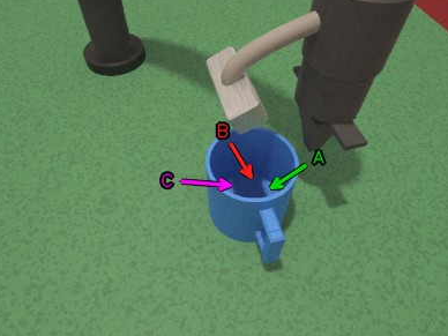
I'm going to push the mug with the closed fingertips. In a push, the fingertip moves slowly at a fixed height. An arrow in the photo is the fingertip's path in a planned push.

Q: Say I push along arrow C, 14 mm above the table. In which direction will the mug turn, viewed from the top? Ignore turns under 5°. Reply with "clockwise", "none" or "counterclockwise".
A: clockwise
